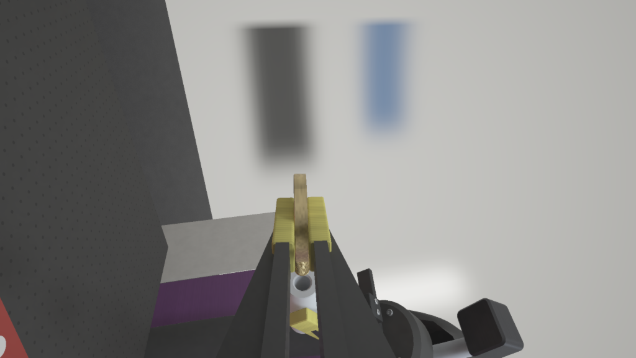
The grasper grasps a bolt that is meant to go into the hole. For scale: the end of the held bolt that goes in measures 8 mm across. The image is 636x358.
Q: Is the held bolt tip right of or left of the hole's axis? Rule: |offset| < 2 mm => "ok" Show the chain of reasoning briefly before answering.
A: Tip at (302, 269), hole at (302, 282)
Gap along the axis ≈ 16.3 mm
Pushed straight in, it lands at (302, 284)
Its miss has a component of 0.1 px left
Scale that way ≈ 1.89 px/mm
Offset = 0.1 / 1.89 = 0.1 mm
Answer: ok
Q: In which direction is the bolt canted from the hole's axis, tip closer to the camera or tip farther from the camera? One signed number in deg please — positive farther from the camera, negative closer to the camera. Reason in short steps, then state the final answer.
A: If it were straight, the bolt would be seen about 30° from end-on
It's seen about 28° from end-on
Its rear end leans 30 - 28 = 2° closer to the camera, so its tip points farther from the camera
Answer: 2
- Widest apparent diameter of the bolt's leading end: 16 px
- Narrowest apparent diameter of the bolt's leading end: 14 px
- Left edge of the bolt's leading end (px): (294, 269)
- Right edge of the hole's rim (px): (310, 282)
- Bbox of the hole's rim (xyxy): [294, 274, 310, 290]
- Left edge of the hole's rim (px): (294, 282)
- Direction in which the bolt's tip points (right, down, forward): [-0.02, 0.68, 0.74]
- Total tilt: 2°
